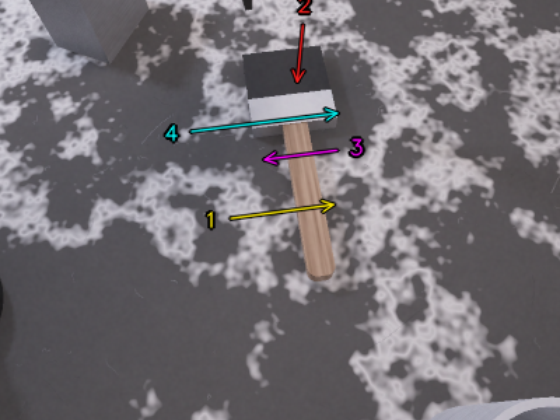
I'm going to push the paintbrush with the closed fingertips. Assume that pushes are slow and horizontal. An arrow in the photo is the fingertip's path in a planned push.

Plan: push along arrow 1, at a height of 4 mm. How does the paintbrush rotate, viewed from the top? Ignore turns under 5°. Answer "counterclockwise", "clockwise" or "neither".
counterclockwise
